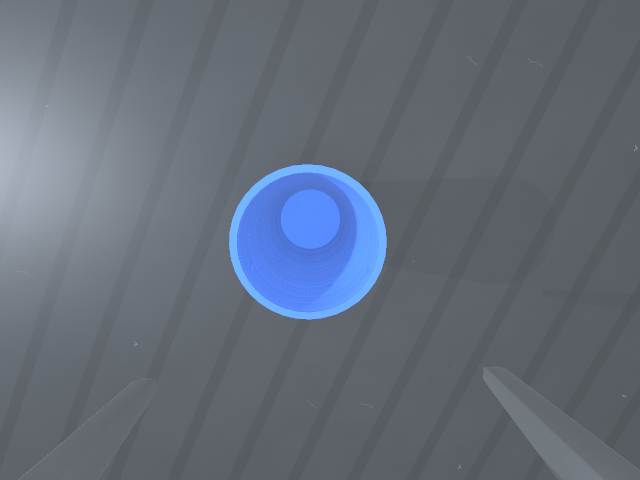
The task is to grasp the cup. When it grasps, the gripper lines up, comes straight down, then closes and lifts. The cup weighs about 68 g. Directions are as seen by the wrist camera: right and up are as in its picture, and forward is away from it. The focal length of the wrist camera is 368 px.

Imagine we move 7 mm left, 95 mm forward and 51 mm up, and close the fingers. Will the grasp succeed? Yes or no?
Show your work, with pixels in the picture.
Open fingertips: (218, 230) and (398, 225)
Their height above the table: 64 mm
Way in: clear.
The fingers overlap it by 43 mm from their tips.
Width at the pads: 71 mm
Once gripped, the pads press on it head-on.
Weight: about 68 g
Center of mass: (309, 228), 2 mm horizontally from the middle of where it's gripped
The pads can hold that.
Answer: Yes
